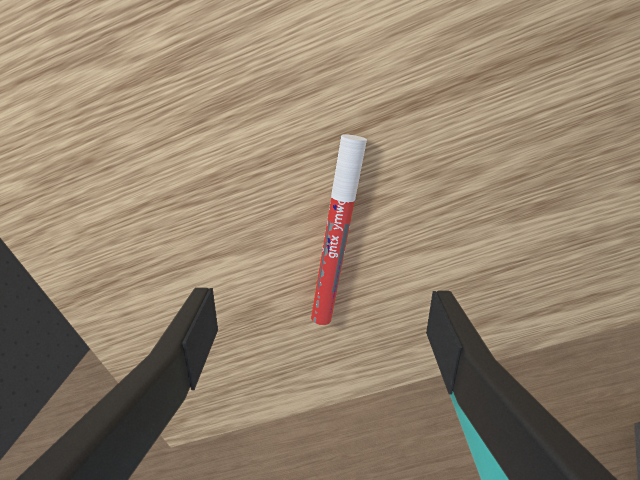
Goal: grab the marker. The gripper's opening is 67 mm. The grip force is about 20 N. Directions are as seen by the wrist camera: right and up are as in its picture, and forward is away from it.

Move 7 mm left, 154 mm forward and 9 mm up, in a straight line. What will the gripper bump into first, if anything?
Nothing

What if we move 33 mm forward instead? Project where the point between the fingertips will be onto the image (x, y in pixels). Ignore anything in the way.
(321, 295)

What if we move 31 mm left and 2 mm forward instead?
(224, 309)

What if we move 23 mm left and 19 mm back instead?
(237, 323)

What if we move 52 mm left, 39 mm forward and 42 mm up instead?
(196, 192)
